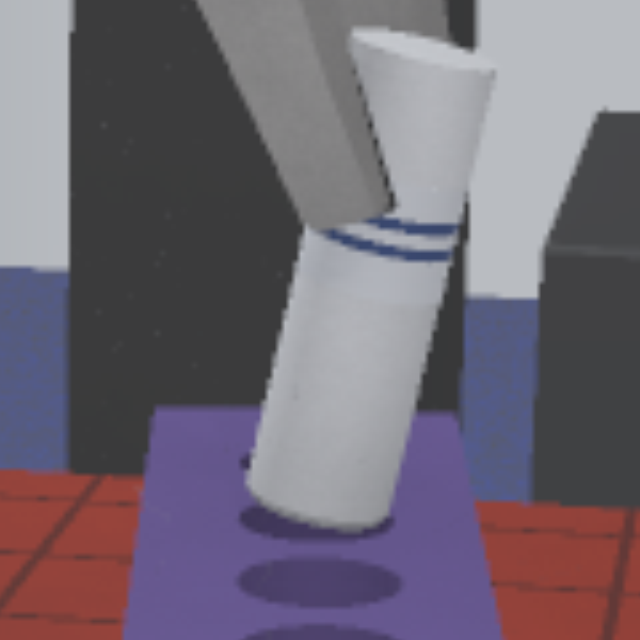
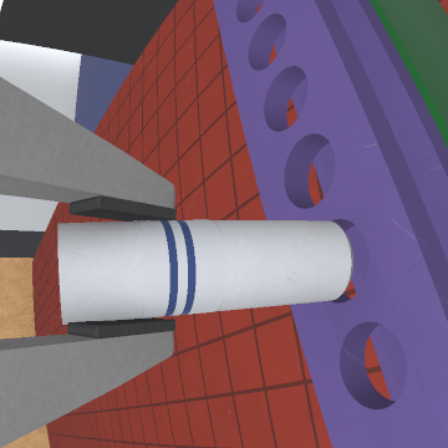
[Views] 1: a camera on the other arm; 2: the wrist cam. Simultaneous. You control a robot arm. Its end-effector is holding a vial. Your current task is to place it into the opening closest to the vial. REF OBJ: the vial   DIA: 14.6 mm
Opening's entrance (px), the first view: (316, 519)
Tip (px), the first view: (315, 505)
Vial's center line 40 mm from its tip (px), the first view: (407, 123)
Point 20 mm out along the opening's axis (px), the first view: (322, 325)
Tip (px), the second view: (332, 260)
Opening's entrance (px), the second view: (337, 260)
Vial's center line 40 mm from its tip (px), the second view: (107, 271)
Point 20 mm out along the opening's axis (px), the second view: (247, 256)
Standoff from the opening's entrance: 1.4 mm
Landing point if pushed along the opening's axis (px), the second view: (337, 260)
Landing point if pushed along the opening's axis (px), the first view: (315, 519)
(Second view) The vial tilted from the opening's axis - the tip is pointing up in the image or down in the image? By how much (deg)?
Up, 4 deg
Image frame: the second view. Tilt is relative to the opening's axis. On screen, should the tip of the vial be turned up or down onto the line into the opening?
down
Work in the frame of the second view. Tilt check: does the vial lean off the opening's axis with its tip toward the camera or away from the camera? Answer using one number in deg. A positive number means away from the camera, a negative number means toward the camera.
-10
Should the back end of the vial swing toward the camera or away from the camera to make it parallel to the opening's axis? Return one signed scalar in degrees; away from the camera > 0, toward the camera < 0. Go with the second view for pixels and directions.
-10
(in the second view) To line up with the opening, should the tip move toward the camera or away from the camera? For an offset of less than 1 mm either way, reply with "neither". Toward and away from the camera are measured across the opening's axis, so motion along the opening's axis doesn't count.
neither
